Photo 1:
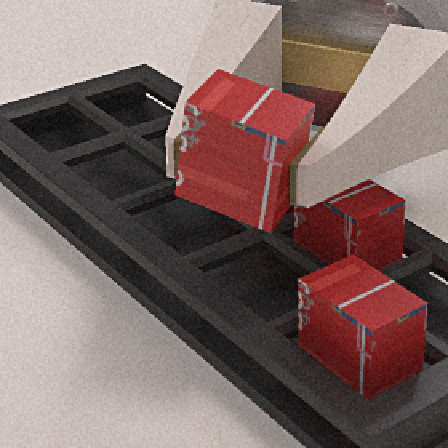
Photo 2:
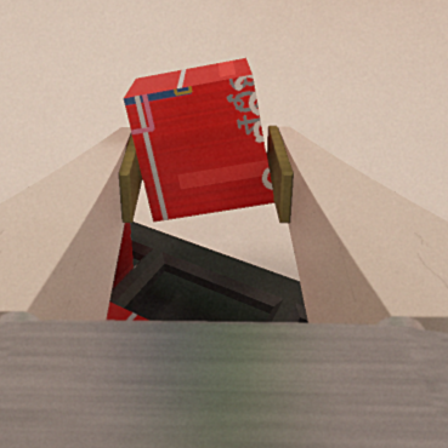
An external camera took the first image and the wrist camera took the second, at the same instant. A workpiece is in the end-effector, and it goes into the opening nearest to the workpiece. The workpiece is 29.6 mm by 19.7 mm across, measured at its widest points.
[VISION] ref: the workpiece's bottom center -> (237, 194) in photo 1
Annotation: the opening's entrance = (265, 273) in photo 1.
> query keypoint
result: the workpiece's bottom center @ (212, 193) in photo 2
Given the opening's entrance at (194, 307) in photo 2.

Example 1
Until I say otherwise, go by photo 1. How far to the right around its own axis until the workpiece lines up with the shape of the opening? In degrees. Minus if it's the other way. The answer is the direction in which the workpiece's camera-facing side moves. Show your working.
Across its bottom, its midline runs from (191, 176) to (285, 213)
Matched to the opening, that would run from (208, 165) to (269, 225)
So it's rolled about 28° to the right
So: -28
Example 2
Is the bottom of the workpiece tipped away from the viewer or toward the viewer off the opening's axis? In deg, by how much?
away, 9 degrees
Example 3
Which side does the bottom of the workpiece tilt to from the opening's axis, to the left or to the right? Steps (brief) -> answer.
Bottom at (237, 194)
30 mm back along its center line: (250, 108)
If it were straight, that would be at (236, 99)
The difference has a component of 13.9 px to the right
At about 3.7 px/mm, that's 13.9 / 3.7 = 3.8 mm
Its tail end leans asin(3.8 / 30) = 7° that way, so its bottom points to the left
So: left
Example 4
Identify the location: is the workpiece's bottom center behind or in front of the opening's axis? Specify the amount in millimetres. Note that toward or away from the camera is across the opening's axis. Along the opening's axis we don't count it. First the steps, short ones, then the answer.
Photo 1: bottom at (237, 194), opening at (265, 273)
Photo 2: bottom at (212, 193), opening at (194, 307)
Let g be the gap along the axis, d the offset away from photo 1's camera, and s the offset to the right in photo 1
s ≈ -8.0 mm
In photo 1 it looks 22.0 mm out along the axis: 0.83 g + 0.56 d + 0.01 s = 22.0
In photo 2 it looks 26.8 mm out along the axis: 0.71 g - 0.64 d - 0.28 s = 26.8
Solving: g = 30.0 mm, d = -5.1 mm
So: in front, 5.1 mm
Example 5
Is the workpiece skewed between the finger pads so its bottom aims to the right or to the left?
left
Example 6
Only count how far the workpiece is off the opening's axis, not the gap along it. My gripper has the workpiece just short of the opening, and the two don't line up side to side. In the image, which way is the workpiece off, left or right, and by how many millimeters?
Left, 8.0 mm
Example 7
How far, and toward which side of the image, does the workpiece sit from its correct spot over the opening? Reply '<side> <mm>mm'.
left 8.0mm
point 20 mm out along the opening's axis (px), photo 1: (265, 215)
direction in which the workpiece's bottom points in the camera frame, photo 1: [-0.14, 0.82, 0.56]
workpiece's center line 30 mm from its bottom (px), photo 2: (190, 83)
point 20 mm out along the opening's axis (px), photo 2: (193, 245)
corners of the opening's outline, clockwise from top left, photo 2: (164, 257), (274, 300), (234, 374), (112, 314)
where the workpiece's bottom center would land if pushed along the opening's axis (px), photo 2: (212, 286)
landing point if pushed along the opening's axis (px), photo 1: (239, 283)
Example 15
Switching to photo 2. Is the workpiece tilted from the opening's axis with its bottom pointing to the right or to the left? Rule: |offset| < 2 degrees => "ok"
right
